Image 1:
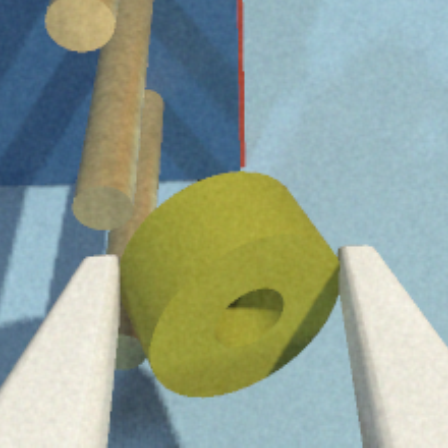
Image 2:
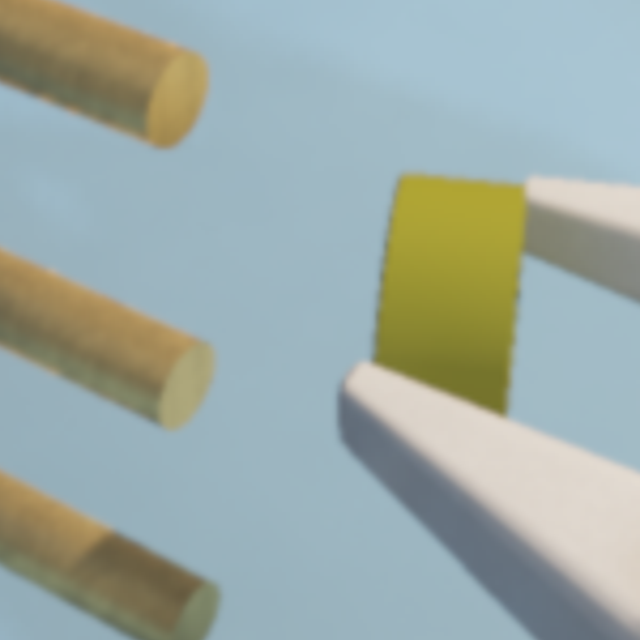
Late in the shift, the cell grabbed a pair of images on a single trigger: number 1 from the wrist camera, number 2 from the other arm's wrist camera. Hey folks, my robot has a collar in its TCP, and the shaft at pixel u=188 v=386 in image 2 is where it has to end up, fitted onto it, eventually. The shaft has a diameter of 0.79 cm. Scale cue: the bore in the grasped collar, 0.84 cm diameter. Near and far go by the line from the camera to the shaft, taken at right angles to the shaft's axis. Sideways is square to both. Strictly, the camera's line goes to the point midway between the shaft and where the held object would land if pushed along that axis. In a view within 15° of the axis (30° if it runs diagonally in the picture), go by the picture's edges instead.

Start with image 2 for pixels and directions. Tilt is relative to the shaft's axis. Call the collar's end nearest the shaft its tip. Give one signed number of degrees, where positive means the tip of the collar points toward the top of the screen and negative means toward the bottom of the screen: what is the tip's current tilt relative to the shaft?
-17.1
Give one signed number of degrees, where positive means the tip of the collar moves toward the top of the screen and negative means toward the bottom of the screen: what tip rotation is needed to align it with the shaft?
17.1
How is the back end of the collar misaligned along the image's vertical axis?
Tilted up
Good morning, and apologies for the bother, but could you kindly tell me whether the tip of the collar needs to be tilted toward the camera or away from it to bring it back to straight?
Away
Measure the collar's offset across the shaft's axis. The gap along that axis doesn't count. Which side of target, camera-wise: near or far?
Far.
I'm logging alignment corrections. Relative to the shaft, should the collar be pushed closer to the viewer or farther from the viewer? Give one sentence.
It should be pushed closer to the viewer.
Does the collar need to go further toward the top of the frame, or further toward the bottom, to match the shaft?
Further toward the bottom
